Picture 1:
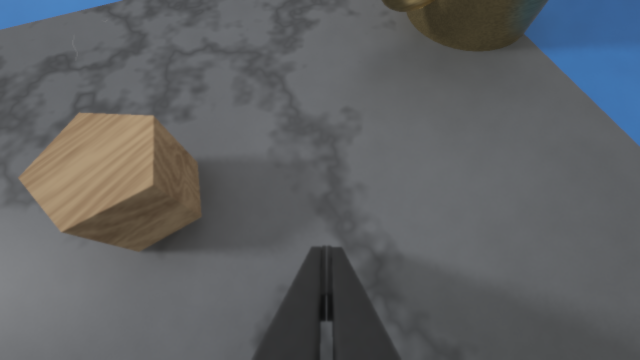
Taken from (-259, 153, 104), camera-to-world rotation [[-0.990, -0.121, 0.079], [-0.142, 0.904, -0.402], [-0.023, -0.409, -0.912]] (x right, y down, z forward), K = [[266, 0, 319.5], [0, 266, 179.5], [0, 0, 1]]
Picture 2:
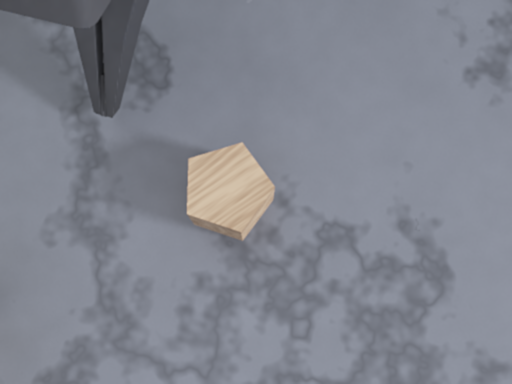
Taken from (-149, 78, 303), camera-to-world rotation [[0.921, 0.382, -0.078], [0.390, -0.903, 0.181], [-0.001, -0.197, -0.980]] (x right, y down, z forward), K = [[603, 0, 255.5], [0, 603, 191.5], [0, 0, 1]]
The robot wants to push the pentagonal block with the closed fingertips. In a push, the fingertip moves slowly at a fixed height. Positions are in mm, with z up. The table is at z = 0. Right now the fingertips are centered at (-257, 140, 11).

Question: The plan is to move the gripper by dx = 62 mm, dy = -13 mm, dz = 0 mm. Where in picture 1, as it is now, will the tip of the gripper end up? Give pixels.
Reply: (166, 198)

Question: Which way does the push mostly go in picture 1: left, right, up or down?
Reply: left

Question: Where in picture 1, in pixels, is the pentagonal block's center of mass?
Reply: (130, 182)

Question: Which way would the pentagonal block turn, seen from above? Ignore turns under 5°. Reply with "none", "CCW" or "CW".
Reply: none
